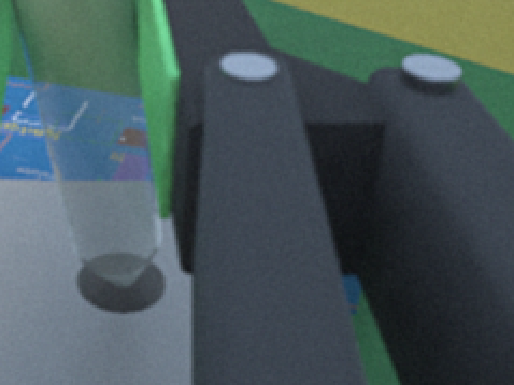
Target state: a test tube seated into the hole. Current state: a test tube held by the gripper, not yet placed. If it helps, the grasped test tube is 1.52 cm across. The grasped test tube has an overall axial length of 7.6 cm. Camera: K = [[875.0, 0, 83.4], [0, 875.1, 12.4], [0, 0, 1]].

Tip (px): (124, 277)
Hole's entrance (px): (121, 281)
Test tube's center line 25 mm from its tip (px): (108, 193)
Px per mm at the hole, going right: 5.5
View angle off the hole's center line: 49°
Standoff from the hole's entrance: 0.47 cm
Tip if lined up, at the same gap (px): (122, 261)
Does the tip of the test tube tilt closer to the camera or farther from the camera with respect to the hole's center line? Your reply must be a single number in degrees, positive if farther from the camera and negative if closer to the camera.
19
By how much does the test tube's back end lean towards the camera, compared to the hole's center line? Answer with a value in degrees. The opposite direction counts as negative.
19
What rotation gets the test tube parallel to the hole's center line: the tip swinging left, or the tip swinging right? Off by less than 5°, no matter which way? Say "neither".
Left
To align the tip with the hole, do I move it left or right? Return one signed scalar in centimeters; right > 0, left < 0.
-0.05
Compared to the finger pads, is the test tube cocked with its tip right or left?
Right
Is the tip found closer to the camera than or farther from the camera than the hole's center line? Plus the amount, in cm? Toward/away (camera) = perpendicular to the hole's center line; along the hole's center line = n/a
0.43 cm closer
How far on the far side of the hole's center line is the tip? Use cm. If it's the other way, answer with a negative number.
-0.43
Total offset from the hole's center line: 0.43 cm
